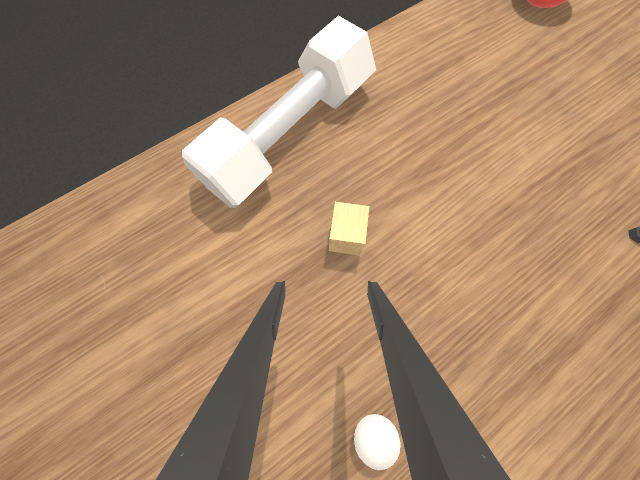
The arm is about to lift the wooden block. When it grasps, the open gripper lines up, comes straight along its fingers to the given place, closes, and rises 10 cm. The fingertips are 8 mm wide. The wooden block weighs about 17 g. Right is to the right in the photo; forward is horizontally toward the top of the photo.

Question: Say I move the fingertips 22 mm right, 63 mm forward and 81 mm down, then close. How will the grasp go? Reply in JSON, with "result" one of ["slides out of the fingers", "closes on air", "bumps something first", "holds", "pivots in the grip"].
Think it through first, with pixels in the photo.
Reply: Open fingertips: (325, 228) and (375, 228)
Their height above the table: 9 mm
Way in: clear.
The fingers overlap it by 33 mm from their tips.
Width at the pads: 28 mm
Once gripped, the pads press on it head-on.
Weight: about 17 g
Center of mass: (348, 229)
The pads can hold that.
Answer: {"result": "holds"}

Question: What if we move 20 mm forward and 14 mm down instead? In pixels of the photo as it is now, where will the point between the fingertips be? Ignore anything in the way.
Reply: (325, 257)

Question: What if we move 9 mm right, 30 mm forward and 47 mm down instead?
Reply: (338, 254)

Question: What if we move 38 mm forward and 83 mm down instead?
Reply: (324, 257)
